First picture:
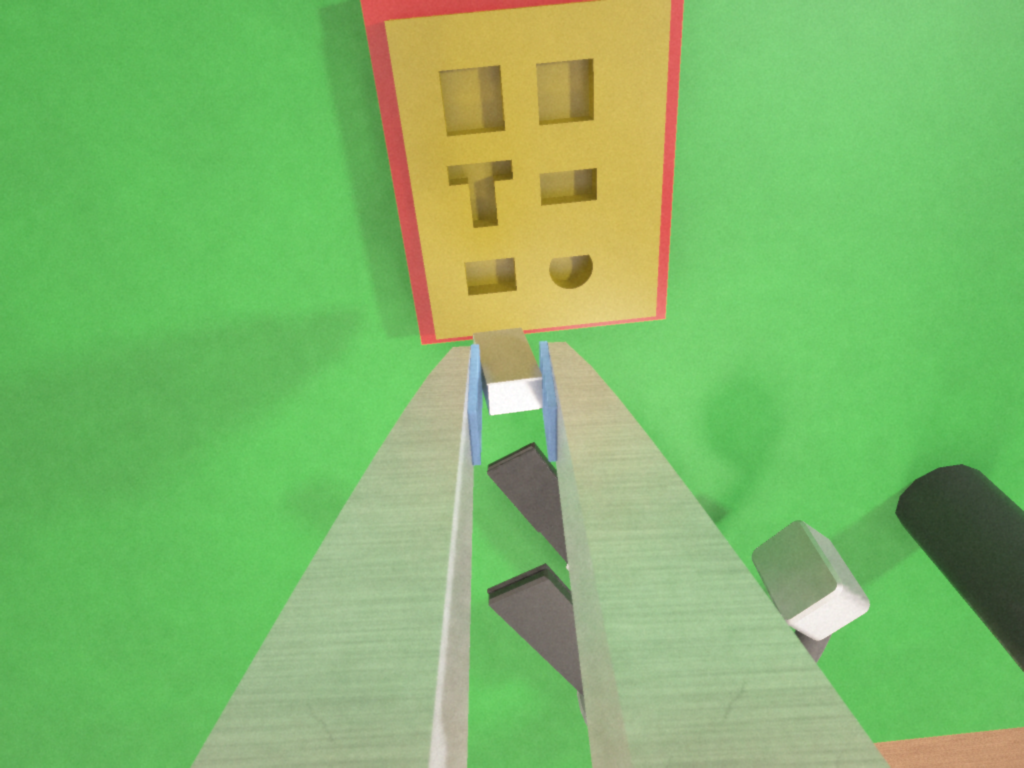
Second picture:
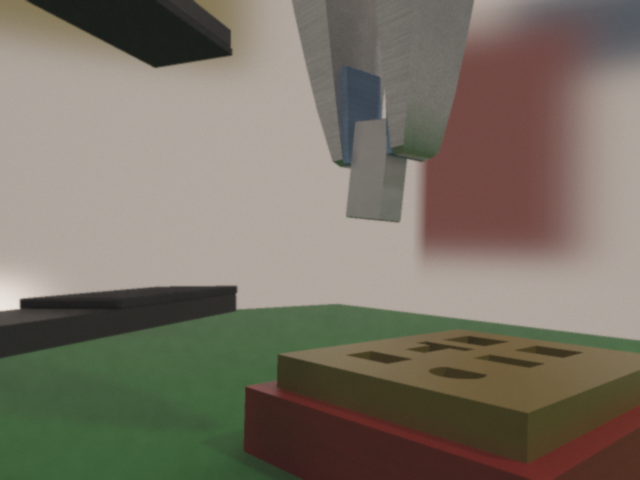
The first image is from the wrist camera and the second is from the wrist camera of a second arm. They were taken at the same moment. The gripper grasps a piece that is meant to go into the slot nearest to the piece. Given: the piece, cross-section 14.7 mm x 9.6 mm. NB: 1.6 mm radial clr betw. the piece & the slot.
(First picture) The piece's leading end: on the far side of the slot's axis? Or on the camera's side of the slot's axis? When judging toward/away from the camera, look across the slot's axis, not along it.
Far side
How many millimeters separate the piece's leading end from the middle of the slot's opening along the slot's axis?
43.2 mm
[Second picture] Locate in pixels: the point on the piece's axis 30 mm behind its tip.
[382, 124]
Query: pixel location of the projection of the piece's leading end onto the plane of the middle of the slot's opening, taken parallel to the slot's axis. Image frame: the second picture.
[369, 358]
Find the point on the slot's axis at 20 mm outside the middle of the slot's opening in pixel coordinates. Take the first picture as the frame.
[493, 299]
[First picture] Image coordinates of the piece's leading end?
[497, 343]
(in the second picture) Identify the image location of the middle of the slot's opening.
[378, 357]
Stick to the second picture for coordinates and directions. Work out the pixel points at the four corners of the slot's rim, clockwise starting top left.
[344, 355], [371, 350], [413, 359], [387, 363]
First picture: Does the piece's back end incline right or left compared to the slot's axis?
Right
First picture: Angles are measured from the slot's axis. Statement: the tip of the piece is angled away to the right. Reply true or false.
false
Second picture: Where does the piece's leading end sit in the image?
[372, 220]
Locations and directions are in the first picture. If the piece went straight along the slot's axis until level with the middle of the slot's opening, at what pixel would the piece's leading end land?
[491, 287]
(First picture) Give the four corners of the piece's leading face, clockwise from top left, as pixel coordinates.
[472, 332], [521, 326], [522, 355], [474, 360]
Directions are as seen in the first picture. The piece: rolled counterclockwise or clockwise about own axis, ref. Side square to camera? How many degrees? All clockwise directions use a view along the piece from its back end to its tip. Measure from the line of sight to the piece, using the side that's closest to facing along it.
Clockwise, 14°
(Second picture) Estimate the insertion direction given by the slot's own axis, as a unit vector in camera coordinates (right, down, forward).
[-0.03, 1.00, -0.02]
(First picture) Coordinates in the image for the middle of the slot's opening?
[491, 276]
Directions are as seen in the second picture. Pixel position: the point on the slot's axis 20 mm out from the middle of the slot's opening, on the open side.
[380, 293]
